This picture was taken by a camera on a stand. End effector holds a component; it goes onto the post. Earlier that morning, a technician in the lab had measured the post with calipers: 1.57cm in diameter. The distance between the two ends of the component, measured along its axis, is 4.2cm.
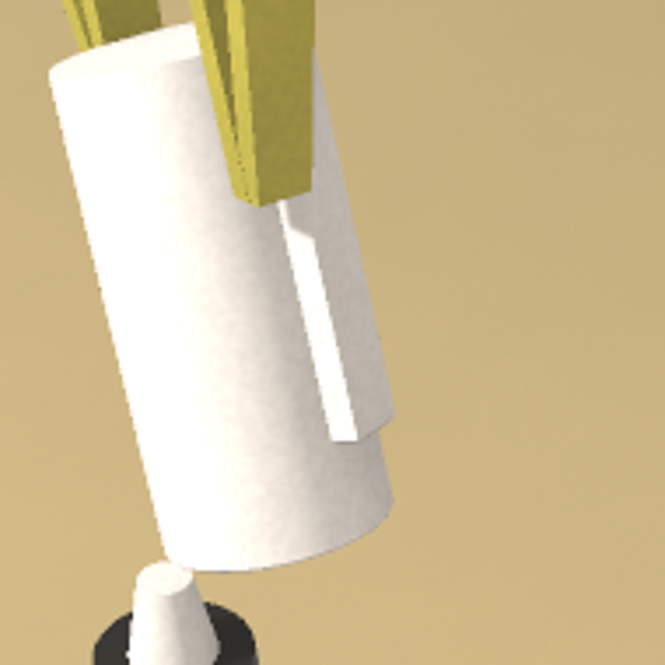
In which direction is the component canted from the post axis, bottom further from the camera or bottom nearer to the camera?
Nearer

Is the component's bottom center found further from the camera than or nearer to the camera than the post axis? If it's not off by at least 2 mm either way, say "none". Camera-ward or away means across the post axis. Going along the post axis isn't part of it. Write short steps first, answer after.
Bottom at (279, 527), post at (164, 578)
Gap along the axis ≈ 4.7 mm
Pushed straight on, it lands at (283, 571)
Its miss has a component of 7.3 px nearer to the camera
Scale that way ≈ 7.18 px/mm
Offset = 7.3 / 7.18 = 1.0 mm
=> none

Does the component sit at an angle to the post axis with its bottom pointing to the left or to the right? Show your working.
Bottom at (279, 527)
30 mm back along its center line: (198, 182)
If it were straight, that would be at (247, 213)
The difference has a component of 43.4 px to the left
At about 12.62 px/mm, that's 43.4 / 12.62 = 3.4 mm
Its back end leans asin(3.4 / 30) = 7° that way, so its bottom points to the right
=> Right
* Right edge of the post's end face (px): (192, 575)
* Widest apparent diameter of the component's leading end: 234 px
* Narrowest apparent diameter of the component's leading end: 77 px
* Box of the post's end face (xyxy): [136, 561, 192, 595]
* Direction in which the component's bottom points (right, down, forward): [0.22, 0.95, 0.21]
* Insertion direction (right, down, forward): [0.10, 0.87, 0.48]
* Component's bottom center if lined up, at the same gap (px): (158, 533)
